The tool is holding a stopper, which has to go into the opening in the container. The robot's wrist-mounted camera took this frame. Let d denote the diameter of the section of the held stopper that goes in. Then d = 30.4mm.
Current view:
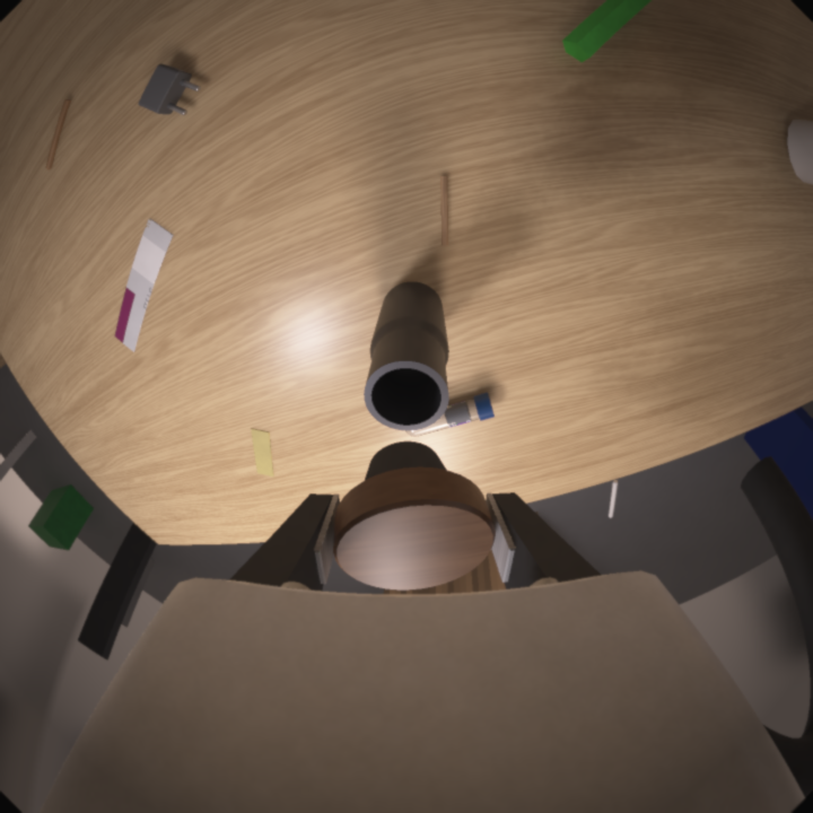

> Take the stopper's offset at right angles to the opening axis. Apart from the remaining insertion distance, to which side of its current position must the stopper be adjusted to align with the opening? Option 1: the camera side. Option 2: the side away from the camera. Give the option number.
2
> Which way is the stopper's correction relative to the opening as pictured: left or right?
Left
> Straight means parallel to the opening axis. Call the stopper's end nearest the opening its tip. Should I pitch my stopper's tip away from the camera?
No.
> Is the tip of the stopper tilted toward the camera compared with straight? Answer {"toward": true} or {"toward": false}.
{"toward": false}
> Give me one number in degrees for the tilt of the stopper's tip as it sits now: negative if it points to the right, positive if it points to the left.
+7°
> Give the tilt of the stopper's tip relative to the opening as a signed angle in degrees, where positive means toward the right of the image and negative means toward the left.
-7°
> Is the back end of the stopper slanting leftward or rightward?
It slants rightward.
